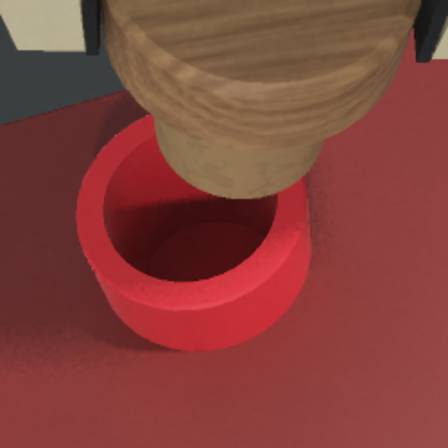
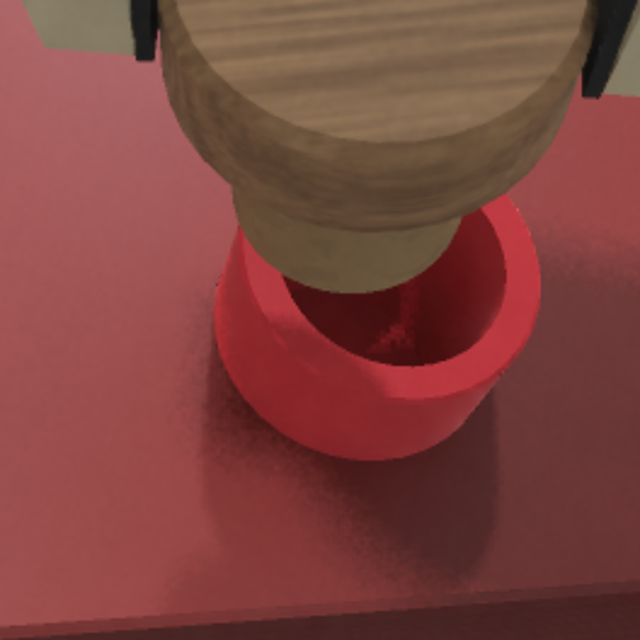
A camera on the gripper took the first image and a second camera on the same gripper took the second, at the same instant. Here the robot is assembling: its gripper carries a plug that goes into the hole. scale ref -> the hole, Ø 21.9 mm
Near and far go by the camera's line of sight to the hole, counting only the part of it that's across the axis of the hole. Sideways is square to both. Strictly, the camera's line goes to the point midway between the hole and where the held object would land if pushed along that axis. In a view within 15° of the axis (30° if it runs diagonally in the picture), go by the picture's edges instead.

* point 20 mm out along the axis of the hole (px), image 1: (162, 105)
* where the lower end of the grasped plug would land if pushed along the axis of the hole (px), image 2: (313, 266)
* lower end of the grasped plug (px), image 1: (239, 124)
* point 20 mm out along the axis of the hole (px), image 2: (466, 127)
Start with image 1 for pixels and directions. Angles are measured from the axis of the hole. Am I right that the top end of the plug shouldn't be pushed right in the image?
Yes
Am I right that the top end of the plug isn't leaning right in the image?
No
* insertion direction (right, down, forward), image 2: [-0.20, 0.31, 0.93]
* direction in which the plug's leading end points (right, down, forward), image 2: [-0.02, 0.32, 0.95]
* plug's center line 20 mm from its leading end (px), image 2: (371, 24)
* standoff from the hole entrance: 12.0 mm
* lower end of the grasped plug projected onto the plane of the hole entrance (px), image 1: (249, 181)
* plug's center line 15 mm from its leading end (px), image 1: (252, 34)
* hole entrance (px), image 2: (393, 258)
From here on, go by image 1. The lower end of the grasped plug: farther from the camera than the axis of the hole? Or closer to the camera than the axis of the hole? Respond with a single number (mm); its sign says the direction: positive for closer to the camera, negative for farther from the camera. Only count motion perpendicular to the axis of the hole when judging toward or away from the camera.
-0.9
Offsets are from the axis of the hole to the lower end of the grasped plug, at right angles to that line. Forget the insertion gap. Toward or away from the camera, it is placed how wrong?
Too far away from the camera
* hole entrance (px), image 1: (189, 202)
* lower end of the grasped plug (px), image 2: (347, 191)
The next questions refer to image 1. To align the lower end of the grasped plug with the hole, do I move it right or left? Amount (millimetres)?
left, 7.7 mm
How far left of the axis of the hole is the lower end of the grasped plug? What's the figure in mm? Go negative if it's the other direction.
-7.7
